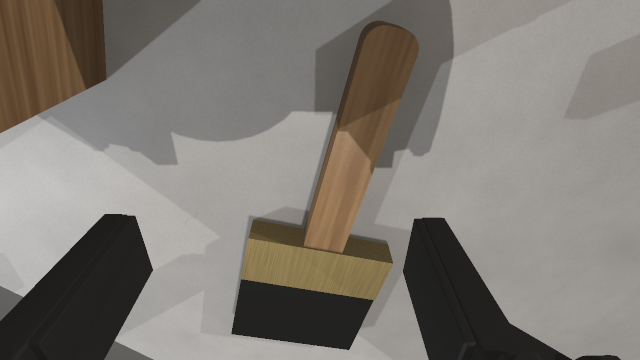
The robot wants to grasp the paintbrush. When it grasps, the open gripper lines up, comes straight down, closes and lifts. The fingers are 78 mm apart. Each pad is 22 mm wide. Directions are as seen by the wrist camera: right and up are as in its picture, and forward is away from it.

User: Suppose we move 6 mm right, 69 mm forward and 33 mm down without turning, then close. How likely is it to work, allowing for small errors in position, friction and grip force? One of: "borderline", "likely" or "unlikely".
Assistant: borderline
